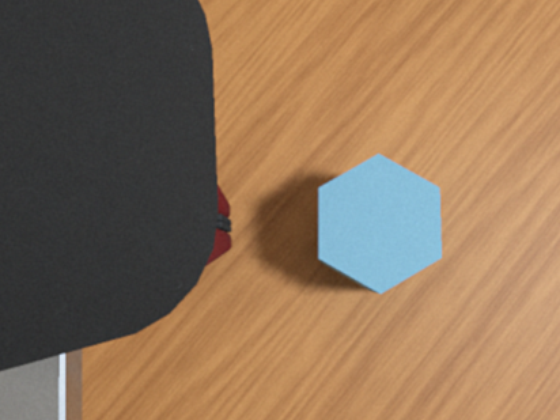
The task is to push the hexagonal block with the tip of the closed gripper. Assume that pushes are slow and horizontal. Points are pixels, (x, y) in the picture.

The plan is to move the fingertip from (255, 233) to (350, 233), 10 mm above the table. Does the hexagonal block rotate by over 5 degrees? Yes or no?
No
